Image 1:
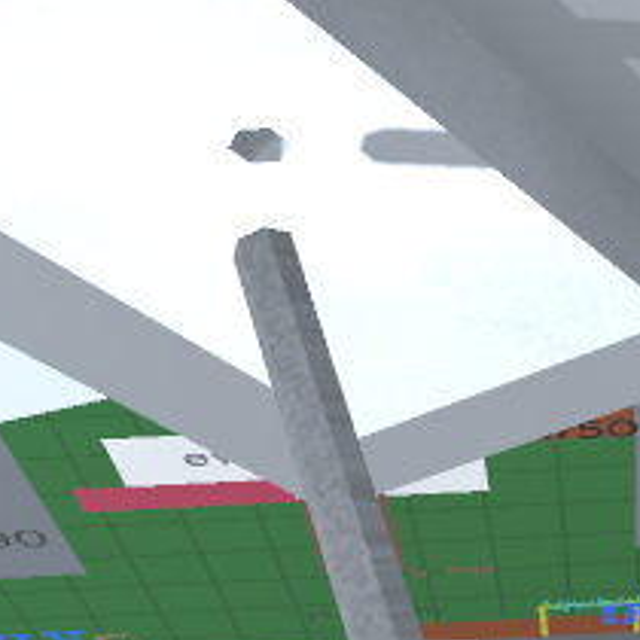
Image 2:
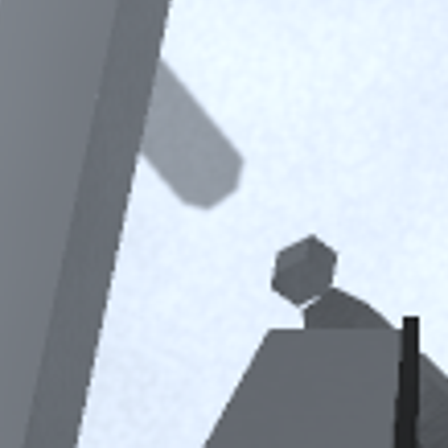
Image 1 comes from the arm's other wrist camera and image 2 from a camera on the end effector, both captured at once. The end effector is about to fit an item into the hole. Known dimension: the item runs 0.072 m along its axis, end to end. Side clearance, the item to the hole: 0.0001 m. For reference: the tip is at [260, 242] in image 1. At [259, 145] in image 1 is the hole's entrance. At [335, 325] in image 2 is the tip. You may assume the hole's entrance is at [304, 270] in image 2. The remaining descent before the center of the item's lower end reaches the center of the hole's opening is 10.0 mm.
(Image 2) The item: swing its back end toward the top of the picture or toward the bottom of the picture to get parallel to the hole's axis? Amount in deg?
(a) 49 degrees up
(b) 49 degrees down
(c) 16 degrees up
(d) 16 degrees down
d

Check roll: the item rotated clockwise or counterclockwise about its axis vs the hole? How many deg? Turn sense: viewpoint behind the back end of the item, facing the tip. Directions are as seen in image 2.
Counterclockwise, 11 degrees

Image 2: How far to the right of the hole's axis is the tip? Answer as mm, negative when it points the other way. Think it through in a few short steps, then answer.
Tip at [335, 325], hole at [304, 270]
Gap along the axis ≈ 10.0 mm
Pushed straight in, it lands at [291, 268]
Its miss has a component of 12.9 px left
Scale that way ≈ 13.81 px/mm
Offset = 12.9 / 13.81 = 0.9 mm
Answer: -0.9

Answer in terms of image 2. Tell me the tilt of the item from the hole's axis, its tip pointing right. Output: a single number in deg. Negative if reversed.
+9
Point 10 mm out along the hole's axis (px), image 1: [250, 246]
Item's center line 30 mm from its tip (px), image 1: [370, 592]
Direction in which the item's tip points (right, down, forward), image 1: [-0.35, -0.77, 0.53]
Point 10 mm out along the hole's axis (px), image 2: [348, 327]
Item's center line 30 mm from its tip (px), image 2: [408, 403]
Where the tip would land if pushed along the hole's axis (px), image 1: [269, 142]
